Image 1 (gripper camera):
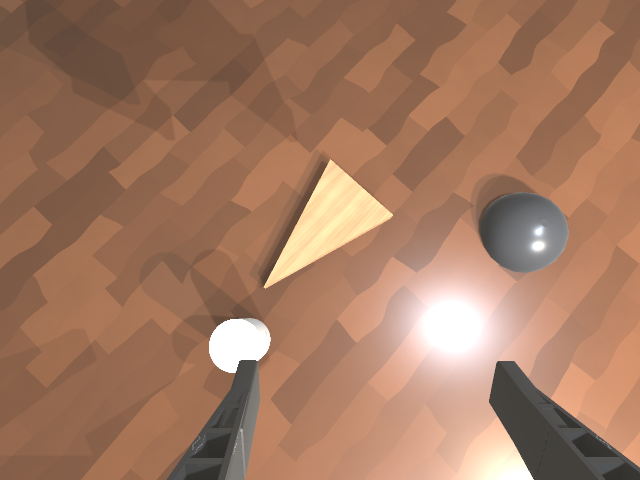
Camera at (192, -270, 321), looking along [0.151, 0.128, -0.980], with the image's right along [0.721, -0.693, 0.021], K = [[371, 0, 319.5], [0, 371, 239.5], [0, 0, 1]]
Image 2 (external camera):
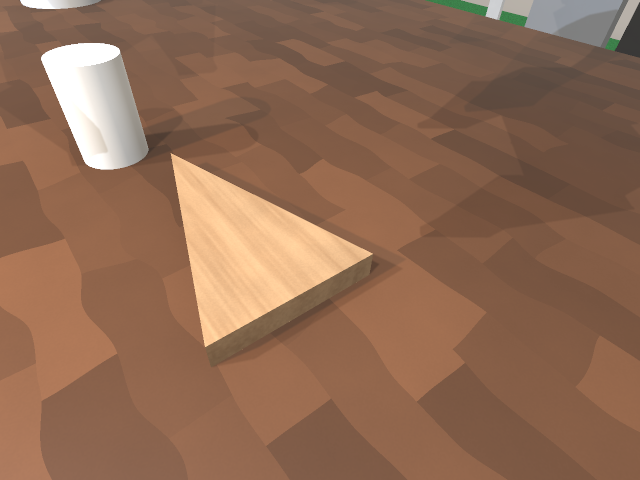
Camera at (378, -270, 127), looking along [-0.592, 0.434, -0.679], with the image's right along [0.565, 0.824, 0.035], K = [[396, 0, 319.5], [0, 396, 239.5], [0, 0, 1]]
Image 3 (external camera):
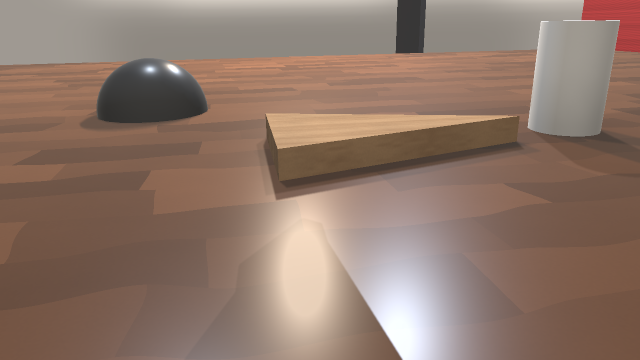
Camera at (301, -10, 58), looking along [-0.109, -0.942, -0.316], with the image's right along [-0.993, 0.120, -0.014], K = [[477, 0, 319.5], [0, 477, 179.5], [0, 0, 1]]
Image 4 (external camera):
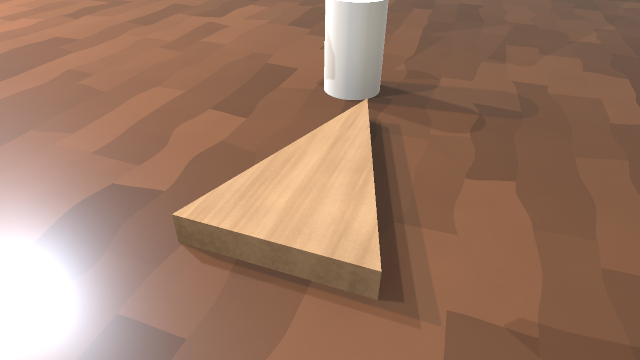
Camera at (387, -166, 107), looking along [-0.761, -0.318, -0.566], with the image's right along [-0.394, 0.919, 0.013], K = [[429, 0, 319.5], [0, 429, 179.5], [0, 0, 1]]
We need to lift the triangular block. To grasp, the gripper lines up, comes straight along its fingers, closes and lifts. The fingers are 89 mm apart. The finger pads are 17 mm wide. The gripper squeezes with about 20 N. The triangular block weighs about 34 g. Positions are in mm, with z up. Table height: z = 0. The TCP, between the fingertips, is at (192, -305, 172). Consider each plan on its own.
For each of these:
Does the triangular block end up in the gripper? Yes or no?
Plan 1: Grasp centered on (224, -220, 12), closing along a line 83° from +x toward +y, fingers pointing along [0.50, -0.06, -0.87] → No
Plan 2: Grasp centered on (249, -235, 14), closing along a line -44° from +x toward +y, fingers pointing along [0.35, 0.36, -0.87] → No
